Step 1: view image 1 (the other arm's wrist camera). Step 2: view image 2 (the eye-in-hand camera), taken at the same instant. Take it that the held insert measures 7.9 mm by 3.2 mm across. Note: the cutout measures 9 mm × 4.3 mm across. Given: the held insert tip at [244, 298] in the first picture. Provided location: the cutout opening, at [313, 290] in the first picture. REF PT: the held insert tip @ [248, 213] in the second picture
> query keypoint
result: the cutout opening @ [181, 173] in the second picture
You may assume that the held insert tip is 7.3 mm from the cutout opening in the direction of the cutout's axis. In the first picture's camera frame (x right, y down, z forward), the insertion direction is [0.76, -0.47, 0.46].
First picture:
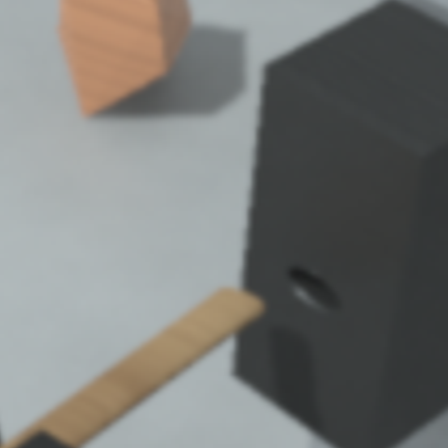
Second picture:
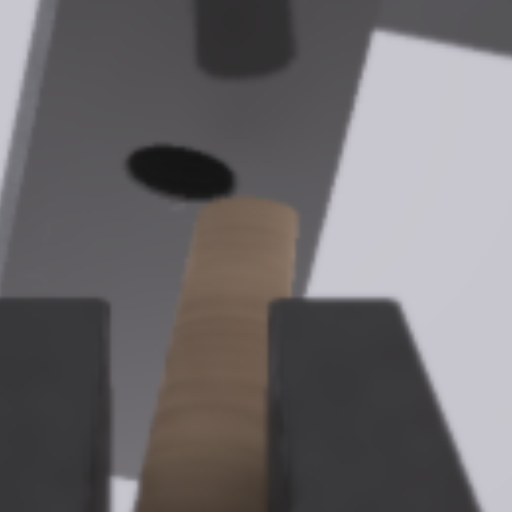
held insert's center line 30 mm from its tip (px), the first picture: [85, 414]
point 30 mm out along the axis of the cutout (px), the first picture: [146, 395]
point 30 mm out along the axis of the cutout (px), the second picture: [173, 338]
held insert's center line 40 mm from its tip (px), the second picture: [209, 460]
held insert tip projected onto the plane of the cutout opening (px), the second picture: [247, 178]
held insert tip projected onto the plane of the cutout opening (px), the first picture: [283, 274]
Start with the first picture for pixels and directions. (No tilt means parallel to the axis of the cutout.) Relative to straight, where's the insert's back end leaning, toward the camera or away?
It's leaning toward the camera.
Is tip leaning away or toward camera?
away
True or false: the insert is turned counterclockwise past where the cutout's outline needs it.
True
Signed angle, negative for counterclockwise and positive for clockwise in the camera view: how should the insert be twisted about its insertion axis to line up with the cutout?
12.3°
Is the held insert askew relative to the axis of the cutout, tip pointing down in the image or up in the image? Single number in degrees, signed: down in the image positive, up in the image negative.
-3.7
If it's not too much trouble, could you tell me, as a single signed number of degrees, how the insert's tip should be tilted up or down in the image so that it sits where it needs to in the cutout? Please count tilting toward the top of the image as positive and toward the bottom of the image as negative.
-3.7°
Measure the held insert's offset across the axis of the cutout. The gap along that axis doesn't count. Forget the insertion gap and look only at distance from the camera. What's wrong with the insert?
Too far from the camera.
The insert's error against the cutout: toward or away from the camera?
Away
